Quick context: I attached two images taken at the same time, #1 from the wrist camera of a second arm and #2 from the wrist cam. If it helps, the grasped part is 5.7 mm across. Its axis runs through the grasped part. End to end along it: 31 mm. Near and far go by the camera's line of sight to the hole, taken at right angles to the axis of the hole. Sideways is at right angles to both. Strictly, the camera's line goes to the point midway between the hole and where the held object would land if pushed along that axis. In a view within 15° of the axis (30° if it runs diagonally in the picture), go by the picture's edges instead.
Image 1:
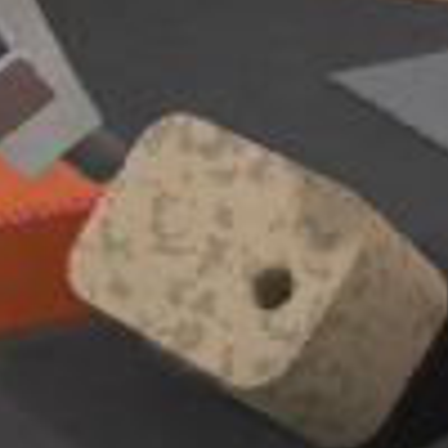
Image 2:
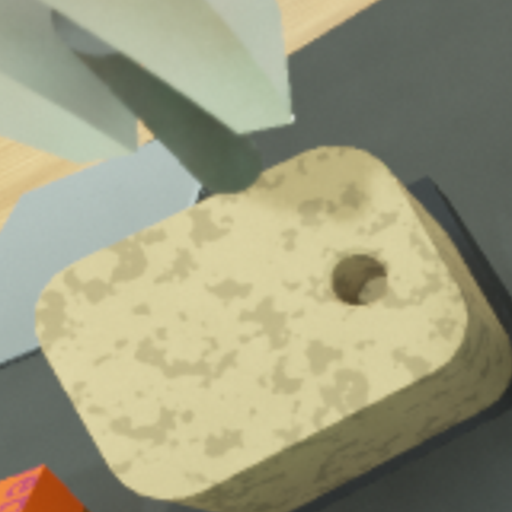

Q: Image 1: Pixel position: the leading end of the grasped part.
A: [103, 160]

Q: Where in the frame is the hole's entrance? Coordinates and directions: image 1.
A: [270, 286]

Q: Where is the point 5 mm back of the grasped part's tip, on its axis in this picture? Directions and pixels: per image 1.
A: [82, 144]

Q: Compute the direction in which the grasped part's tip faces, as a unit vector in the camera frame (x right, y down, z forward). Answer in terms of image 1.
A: [0.48, 0.31, 0.82]

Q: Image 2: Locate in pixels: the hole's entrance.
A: [357, 278]

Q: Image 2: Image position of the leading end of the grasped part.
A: [227, 163]

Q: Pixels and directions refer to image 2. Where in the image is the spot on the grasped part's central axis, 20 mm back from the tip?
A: [152, 78]

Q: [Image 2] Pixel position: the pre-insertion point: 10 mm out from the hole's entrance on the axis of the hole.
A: [329, 256]

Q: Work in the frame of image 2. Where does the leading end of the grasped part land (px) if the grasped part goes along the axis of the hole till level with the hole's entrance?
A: [369, 278]

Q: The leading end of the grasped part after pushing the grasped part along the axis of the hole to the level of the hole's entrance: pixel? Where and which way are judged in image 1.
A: [274, 293]

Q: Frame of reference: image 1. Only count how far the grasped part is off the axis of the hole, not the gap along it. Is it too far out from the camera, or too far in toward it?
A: Too far in toward the camera, 1.2 mm.

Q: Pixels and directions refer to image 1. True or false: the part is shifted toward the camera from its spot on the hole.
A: True
